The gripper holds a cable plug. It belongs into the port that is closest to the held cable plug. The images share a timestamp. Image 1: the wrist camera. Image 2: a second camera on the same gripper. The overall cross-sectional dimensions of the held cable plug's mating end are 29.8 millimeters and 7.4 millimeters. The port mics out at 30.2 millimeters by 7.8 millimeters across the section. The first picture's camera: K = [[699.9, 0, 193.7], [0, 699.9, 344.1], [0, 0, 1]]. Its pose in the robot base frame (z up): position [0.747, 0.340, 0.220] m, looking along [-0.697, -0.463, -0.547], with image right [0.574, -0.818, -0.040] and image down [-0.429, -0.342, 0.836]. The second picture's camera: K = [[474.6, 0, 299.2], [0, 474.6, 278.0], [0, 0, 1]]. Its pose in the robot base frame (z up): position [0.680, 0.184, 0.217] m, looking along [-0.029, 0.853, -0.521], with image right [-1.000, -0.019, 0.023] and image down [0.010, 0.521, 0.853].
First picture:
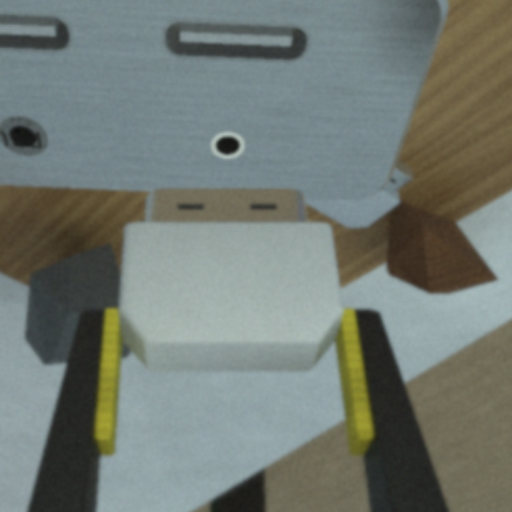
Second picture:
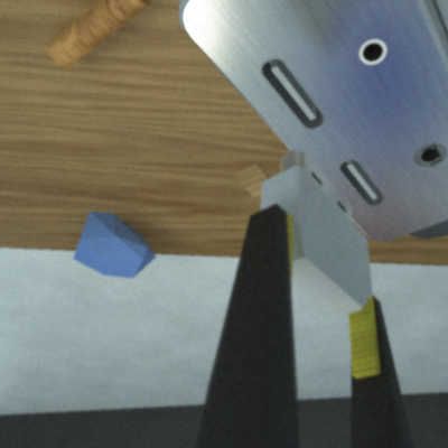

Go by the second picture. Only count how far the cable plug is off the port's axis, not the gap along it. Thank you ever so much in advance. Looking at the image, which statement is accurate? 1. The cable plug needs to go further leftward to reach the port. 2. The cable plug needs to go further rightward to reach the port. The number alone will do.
1
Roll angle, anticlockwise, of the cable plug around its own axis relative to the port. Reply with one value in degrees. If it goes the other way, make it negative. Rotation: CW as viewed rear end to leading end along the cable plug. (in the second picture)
+1
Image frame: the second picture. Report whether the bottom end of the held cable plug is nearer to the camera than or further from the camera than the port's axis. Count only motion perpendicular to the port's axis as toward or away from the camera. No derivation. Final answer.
nearer
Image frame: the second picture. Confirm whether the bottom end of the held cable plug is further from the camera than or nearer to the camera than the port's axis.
nearer
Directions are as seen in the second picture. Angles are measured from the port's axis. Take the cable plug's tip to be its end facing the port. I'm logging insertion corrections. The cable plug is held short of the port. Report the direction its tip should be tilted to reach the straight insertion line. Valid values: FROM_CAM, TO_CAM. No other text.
TO_CAM
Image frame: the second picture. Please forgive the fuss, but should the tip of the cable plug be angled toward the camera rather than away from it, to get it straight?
Yes
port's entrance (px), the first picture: (235, 41)
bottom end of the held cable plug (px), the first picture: (225, 201)
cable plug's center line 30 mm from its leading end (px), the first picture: (229, 334)
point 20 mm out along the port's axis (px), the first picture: (235, 102)
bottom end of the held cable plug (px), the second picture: (317, 185)
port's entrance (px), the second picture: (294, 96)
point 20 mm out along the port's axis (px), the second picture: (295, 138)
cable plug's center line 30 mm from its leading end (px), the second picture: (320, 274)
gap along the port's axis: 41.3 mm
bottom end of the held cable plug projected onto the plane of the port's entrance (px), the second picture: (312, 90)
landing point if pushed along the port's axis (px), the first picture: (228, 66)
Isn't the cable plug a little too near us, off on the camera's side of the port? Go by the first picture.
No
